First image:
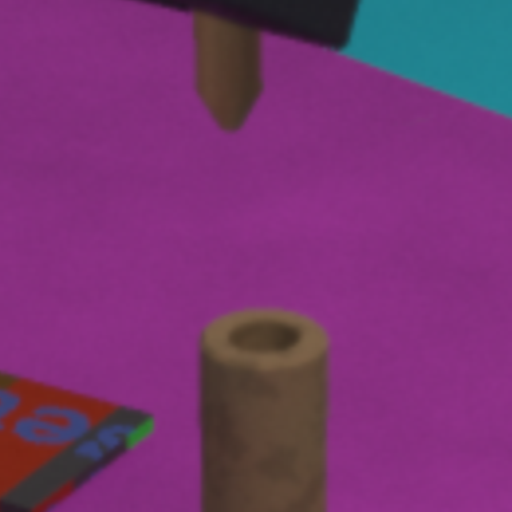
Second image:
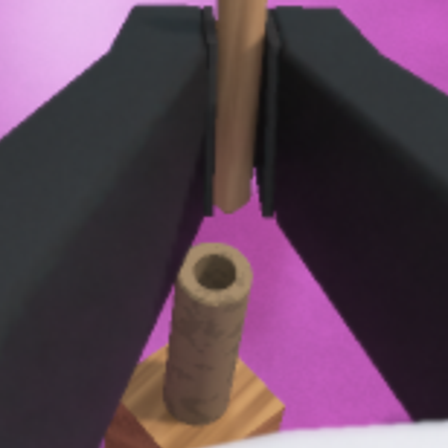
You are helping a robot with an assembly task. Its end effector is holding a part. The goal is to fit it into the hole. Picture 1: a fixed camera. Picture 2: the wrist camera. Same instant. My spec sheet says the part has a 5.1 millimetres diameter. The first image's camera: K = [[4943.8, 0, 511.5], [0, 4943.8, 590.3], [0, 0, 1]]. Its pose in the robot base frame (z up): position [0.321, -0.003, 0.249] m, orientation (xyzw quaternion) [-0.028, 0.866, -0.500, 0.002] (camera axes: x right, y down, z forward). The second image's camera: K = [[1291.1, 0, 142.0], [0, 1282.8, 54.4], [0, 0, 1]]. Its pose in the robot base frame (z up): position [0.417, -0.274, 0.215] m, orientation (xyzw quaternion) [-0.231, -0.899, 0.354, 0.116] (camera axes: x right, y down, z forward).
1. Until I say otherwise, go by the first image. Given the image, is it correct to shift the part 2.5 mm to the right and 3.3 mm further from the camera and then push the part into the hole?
No. Swing the part's tail end 3 degrees nearer to the camera, pivoting on its bottom. Then make that move, and slide it straight in.
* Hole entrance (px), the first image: (263, 335)
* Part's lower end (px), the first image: (230, 127)
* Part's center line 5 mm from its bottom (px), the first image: (228, 66)
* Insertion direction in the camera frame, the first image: [-0.02, 0.87, 0.50]
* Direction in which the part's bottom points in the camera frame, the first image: [0.01, 0.89, 0.46]
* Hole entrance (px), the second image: (214, 271)
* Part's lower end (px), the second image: (228, 208)
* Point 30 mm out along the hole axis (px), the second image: (236, 127)
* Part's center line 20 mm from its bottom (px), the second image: (235, 96)
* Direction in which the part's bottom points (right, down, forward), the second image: [0.01, 0.71, 0.71]
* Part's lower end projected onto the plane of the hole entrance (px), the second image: (214, 297)
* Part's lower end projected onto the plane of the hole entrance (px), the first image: (231, 354)
